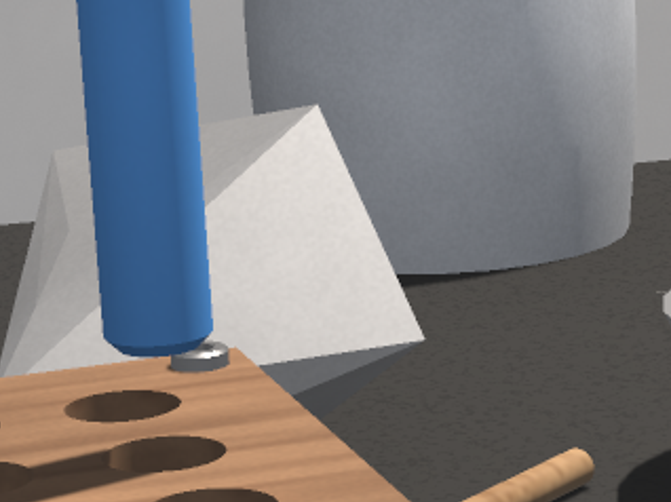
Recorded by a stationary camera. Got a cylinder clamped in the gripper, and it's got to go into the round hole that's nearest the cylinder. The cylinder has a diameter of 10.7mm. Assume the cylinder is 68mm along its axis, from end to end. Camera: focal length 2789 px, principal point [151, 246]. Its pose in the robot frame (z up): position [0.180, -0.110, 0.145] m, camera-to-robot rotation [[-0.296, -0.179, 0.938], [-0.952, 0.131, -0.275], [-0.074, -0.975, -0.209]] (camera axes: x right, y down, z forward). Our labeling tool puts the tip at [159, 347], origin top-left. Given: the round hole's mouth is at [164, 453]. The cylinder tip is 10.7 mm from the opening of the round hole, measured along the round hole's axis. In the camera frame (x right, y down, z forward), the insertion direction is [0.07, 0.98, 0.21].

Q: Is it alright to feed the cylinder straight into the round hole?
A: Yes. It's lined up and straight, so slide it straight in.
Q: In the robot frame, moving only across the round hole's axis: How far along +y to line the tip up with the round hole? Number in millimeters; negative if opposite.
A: +0.4
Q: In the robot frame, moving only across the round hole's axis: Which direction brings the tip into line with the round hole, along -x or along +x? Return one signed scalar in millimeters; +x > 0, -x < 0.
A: -0.2
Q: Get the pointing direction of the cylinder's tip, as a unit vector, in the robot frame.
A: [0.00, 0.00, -1.00]
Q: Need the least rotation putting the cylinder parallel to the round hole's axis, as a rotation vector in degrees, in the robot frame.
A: [0, 0, 0]
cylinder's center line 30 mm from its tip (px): [136, 41]
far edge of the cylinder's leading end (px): [158, 337]
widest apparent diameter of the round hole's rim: 125 px
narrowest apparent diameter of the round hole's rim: 35 px
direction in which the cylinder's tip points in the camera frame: [0.07, 0.98, 0.21]
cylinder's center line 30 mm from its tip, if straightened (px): [136, 42]
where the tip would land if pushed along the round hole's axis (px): [167, 452]
